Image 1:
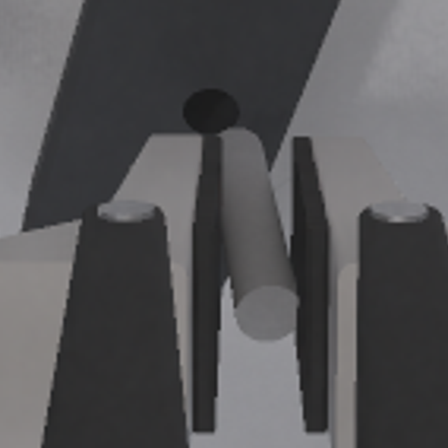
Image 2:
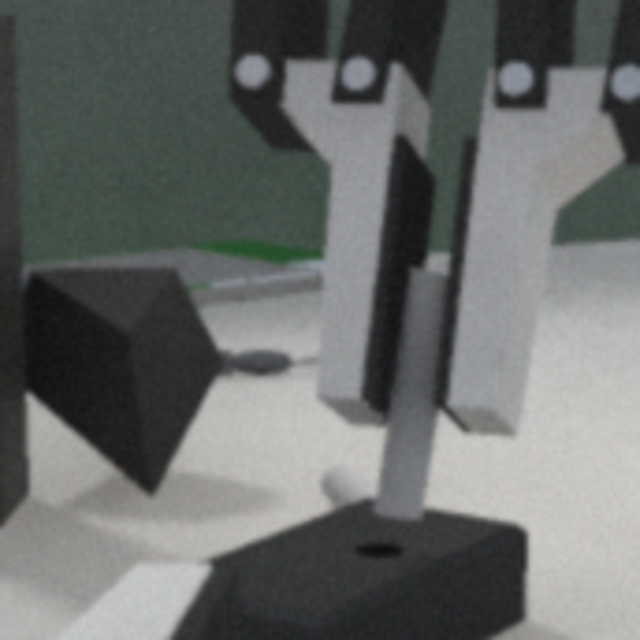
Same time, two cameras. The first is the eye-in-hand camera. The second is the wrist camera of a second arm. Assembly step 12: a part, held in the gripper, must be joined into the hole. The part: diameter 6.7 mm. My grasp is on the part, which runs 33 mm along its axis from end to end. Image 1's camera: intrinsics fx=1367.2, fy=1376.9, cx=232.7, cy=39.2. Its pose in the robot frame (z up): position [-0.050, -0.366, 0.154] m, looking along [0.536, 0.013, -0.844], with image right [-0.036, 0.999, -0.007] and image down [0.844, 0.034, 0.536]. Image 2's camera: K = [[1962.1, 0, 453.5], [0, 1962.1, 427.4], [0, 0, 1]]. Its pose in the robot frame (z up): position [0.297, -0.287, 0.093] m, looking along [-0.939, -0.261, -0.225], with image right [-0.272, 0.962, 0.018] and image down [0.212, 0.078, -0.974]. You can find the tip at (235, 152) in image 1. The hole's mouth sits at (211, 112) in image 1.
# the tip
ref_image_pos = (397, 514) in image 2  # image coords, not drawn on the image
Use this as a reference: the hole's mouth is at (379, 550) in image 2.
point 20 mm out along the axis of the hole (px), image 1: (207, 216)
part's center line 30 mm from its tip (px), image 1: (265, 294)
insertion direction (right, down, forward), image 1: [0.01, -0.54, 0.84]
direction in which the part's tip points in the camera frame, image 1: [-0.10, -0.40, 0.91]
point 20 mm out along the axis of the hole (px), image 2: (380, 409)
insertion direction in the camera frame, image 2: [-0.02, 0.97, 0.23]
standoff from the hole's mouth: 6 mm
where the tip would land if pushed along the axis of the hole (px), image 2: (397, 555)
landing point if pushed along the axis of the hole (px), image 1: (235, 123)

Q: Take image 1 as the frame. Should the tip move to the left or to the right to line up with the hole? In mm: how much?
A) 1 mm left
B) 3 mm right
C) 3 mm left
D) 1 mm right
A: C

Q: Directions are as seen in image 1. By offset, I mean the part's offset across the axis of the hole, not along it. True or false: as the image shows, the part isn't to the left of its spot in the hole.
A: True

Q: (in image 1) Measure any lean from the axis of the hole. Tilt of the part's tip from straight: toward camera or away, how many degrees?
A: Away, 9°
